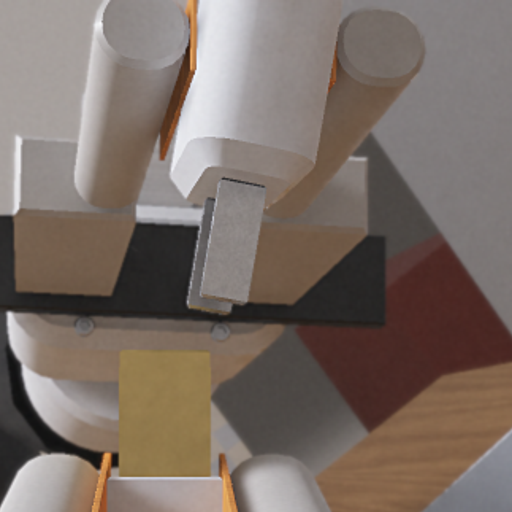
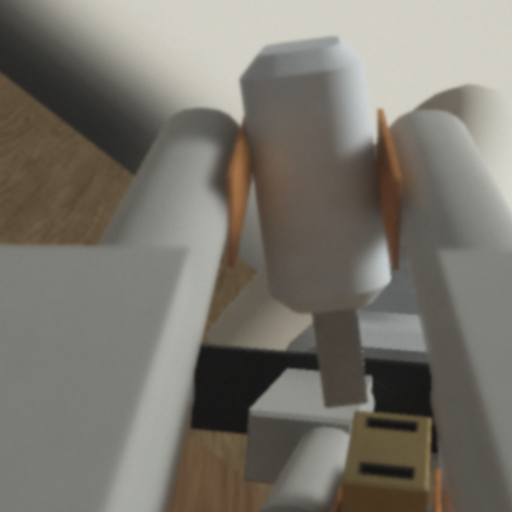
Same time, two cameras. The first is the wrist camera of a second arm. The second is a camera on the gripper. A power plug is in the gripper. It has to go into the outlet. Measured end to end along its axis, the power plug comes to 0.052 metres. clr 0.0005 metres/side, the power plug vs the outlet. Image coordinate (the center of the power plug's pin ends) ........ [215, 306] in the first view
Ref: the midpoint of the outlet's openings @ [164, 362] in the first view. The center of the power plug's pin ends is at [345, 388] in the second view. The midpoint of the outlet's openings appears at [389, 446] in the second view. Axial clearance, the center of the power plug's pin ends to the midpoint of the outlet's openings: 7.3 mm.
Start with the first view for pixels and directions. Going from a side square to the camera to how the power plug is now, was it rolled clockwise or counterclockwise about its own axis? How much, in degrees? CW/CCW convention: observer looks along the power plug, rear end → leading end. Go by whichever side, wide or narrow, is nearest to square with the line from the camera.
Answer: 8° counterclockwise
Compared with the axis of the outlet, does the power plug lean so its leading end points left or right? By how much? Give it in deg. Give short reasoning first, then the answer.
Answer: Leading end at [215, 306]
30 mm back along its center line: [252, 91]
If it were straight, that would be at [214, 95]
The difference has a component of 36.8 px right
At about 7.18 px/mm, that's 36.8 / 7.18 = 5.1 mm
Its rear end leans asin(5.1 / 30) = 10° that way, so its leading end points left
Final answer: 10° left
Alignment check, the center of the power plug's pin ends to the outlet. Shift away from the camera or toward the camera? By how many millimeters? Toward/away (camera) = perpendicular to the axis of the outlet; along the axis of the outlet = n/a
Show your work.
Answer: The first view: leading end at [215, 306], outlet at [164, 362]
The second view: leading end at [345, 388], outlet at [389, 446]
Let g be the gap along the axis, d the offset away from the first view's camera, and s the offset to the right in the first view
s ≈ 7.0 mm
In the first view it looks 7.7 mm out along the axis: 0.98 g - 0.17 d = 7.7
In the second view it looks 7.9 mm out along the axis: 0.85 g - 0.52 d + 0.03 s = 7.9
Solving: g = 7.4 mm, d = -2.7 mm
Final answer: 2.7 mm away
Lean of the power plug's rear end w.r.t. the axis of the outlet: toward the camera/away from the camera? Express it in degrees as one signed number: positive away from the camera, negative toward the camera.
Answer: -5
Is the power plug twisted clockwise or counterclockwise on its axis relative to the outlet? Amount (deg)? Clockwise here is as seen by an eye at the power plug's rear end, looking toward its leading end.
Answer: 7° counterclockwise
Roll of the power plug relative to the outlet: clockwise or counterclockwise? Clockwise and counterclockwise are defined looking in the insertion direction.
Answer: Counterclockwise
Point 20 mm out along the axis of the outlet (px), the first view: [164, 222]
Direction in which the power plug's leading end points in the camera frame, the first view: [-0.17, 0.99, 0.02]
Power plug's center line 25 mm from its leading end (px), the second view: [324, 226]
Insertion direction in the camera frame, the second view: [-0.02, 0.96, 0.26]
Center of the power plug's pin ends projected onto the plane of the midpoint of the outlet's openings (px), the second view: [344, 431]
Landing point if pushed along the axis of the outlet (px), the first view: [215, 358]
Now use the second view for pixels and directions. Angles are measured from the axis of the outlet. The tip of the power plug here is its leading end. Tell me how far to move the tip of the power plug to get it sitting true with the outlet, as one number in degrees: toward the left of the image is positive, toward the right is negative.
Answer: 9°
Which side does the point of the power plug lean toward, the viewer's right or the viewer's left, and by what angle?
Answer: The viewer's right, 9°
